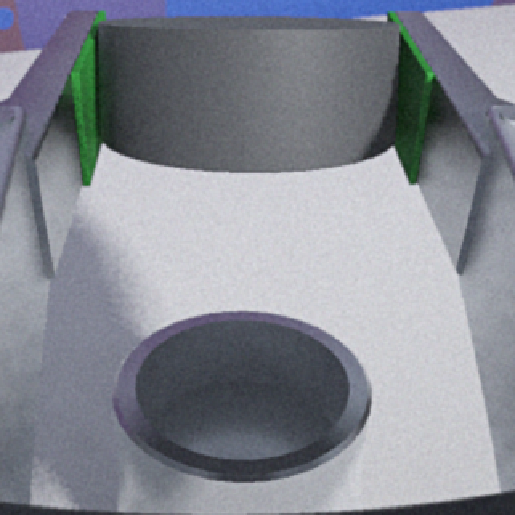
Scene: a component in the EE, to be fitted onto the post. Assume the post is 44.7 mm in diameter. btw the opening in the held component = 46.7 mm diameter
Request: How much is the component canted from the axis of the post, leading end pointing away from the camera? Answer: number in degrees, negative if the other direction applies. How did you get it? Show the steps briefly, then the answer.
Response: Leading end at (248, 135)
10 mm back along its center line: (248, 76)
If it were straight, that would be at (249, 79)
The difference has a component of 2.9 px farther from the camera
At about 1.74 px/mm, that's 2.9 / 1.74 = 1.7 mm
Its upper end leans asin(1.7 / 10) = 10° that way, so its leading end points closer to the camera
=> -10

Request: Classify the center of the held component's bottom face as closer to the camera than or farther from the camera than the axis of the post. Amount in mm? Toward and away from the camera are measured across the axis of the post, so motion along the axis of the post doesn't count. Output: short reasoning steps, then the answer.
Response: Leading end at (248, 135), post at (242, 382)
Gap along the axis ≈ 38.7 mm
Pushed straight on, it lands at (244, 320)
Its miss has a component of 61.3 px farther from the camera
Scale that way ≈ 3.39 px/mm
Offset = 61.3 / 3.39 = 18.1 mm
=> 18.1 mm farther
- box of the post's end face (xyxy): [116, 311, 367, 474]
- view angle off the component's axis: 78°
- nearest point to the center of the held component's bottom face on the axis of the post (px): (247, 181)
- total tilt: 10°
